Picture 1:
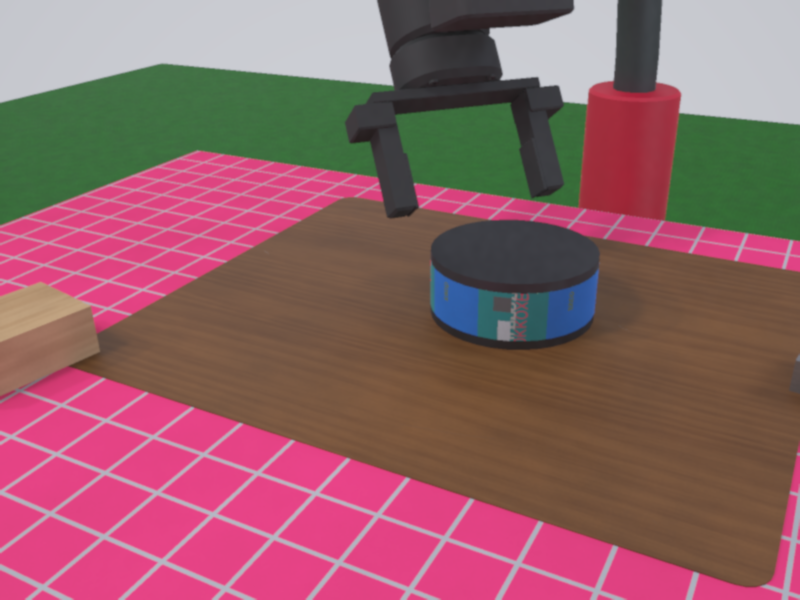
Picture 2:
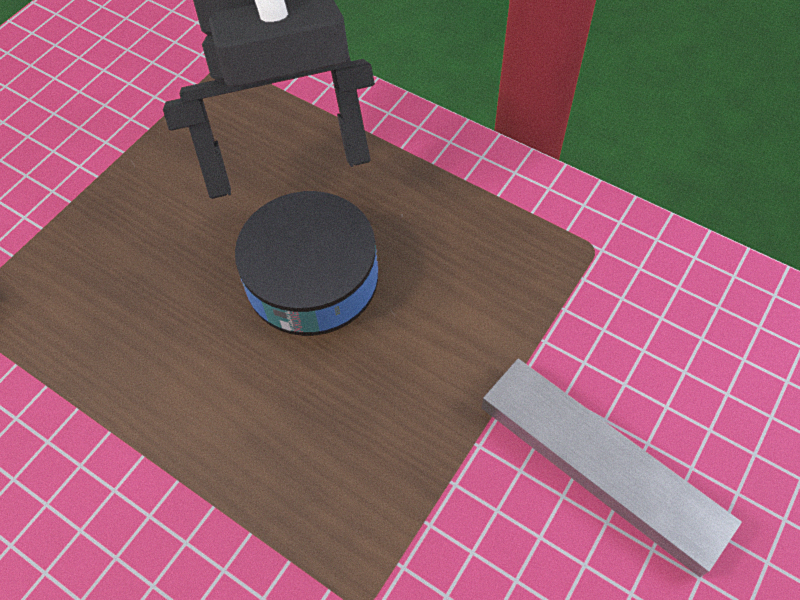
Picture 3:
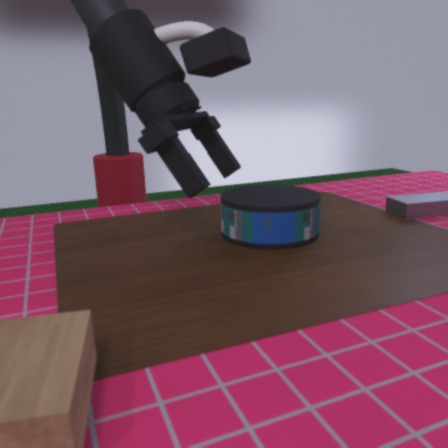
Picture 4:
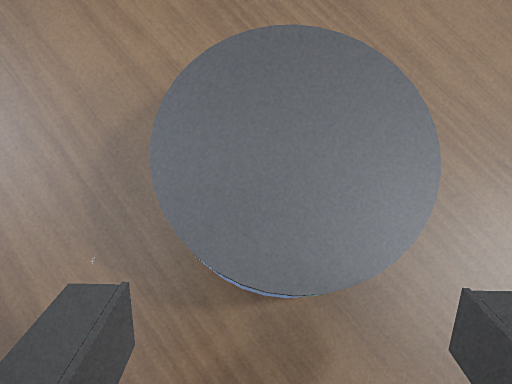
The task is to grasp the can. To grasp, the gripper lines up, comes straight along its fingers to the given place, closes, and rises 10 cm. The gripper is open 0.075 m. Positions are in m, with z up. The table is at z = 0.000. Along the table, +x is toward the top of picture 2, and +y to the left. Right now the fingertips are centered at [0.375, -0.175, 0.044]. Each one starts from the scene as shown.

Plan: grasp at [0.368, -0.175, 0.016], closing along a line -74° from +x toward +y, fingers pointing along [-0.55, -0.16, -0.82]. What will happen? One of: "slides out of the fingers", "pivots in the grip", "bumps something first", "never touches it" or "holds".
slides out of the fingers

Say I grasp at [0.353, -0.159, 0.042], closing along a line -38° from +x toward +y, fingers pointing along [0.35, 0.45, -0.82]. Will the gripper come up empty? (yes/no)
yes

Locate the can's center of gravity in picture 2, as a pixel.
[308, 262]

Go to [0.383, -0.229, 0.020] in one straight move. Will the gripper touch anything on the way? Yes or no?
Yes

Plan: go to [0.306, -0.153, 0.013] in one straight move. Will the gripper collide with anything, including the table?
Yes.

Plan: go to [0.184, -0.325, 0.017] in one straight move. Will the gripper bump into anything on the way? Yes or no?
Yes
